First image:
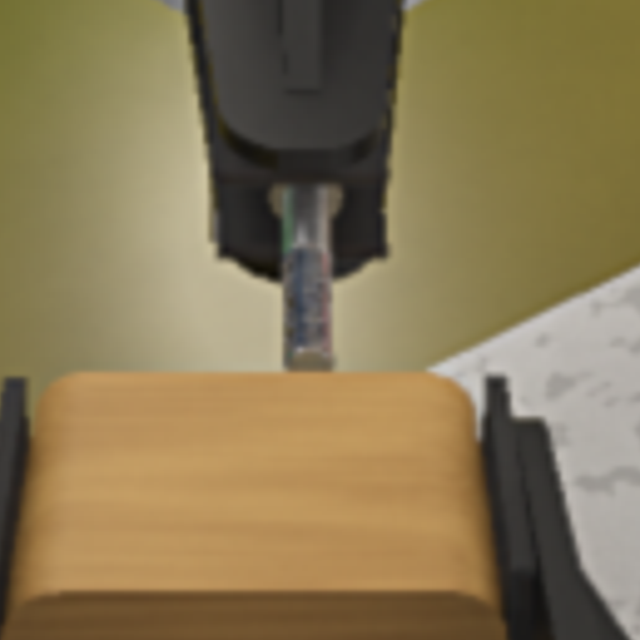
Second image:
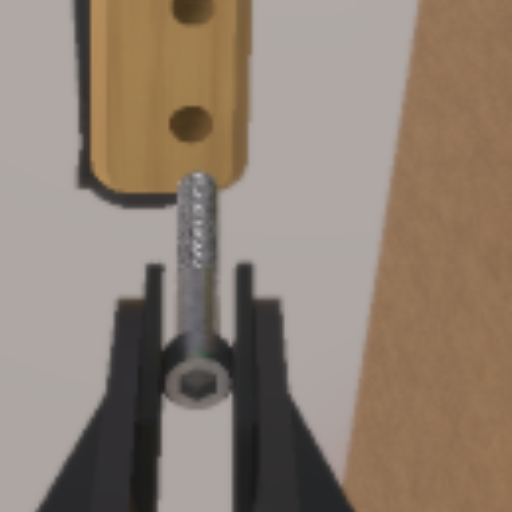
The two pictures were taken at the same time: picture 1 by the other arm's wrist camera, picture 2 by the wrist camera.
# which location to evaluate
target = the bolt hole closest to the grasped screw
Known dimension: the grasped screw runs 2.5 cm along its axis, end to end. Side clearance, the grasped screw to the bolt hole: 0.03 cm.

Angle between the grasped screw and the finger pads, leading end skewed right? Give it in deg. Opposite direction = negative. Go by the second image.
-1

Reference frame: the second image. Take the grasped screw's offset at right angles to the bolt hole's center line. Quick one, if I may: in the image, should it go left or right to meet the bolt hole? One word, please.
left

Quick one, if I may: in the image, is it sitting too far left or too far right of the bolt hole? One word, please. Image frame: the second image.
right

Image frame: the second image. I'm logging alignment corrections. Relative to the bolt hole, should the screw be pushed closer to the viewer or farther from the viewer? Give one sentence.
It should be pushed farther from the viewer.

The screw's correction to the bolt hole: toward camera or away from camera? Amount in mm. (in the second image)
Away from camera, 1.5 mm.

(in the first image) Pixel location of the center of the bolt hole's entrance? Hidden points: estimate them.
[333, 476]

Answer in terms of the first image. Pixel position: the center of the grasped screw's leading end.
[309, 369]

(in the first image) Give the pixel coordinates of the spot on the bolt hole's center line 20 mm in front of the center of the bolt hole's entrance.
[326, 291]

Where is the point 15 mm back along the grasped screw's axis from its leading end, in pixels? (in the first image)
[306, 247]

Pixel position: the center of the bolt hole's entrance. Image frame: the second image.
[191, 124]

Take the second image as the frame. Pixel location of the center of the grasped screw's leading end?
[197, 187]

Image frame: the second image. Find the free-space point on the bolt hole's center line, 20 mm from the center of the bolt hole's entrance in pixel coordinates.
[187, 257]

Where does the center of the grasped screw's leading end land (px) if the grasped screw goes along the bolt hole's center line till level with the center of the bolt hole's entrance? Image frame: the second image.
[199, 112]

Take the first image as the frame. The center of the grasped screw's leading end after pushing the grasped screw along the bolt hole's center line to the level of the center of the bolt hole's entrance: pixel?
[312, 485]
